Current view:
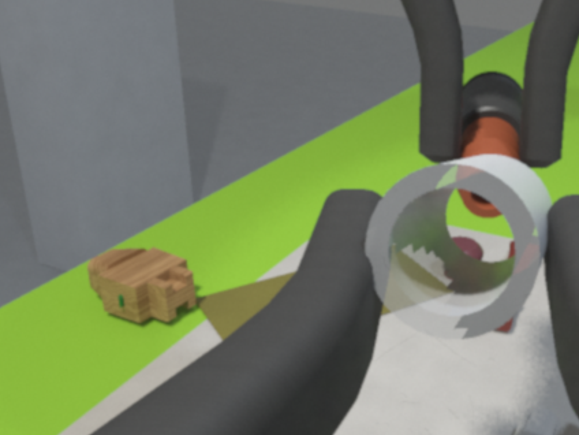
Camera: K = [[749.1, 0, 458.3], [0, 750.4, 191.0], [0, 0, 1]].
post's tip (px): (487, 193)
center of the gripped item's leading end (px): (490, 216)
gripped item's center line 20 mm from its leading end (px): (469, 235)
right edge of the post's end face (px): (515, 194)
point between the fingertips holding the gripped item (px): (467, 233)
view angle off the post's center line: 22.7°
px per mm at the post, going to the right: 5.6
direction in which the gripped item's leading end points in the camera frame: [0.16, -0.08, 0.98]
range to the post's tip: 13.4 cm
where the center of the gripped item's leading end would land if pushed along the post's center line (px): (492, 152)

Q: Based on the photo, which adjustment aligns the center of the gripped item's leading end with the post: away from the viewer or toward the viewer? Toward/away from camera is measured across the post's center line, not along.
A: away

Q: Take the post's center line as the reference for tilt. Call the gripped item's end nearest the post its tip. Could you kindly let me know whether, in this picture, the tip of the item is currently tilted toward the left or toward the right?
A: The tip is tilted toward the right.

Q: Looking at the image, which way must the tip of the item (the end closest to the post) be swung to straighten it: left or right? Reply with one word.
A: left

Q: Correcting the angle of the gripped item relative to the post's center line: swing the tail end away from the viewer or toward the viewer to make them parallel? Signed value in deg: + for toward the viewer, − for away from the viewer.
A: -17.9

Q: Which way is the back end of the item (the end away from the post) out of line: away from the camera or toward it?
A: Toward it
